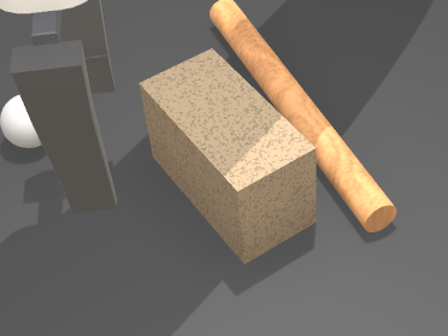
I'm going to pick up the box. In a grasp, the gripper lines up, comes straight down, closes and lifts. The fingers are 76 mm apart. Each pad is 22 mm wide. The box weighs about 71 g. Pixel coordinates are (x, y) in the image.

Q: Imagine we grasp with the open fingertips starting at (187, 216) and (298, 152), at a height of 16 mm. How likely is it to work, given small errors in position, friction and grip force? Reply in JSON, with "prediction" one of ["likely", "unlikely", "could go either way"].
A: {"prediction": "likely"}
